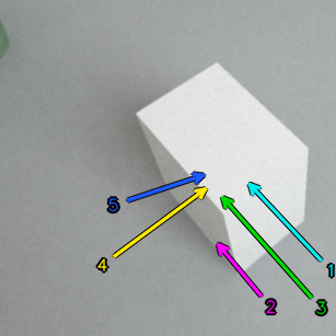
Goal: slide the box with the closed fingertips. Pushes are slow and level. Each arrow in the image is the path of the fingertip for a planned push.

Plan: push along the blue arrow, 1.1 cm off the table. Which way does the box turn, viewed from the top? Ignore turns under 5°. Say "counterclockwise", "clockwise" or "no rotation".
clockwise
